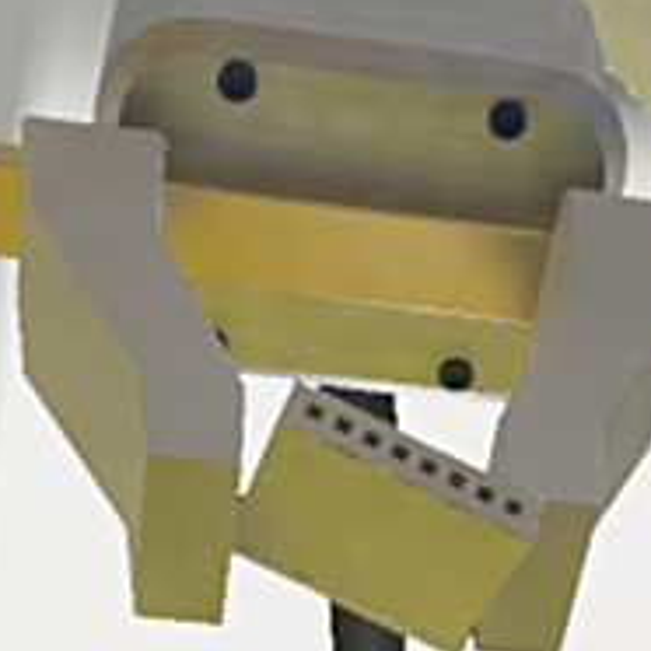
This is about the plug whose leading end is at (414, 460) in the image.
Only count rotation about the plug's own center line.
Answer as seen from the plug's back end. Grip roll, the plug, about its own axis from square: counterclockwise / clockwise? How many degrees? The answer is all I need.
counterclockwise, 18°

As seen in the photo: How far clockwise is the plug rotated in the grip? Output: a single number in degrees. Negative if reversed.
18

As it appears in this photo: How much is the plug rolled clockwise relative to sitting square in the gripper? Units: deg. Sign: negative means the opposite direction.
18
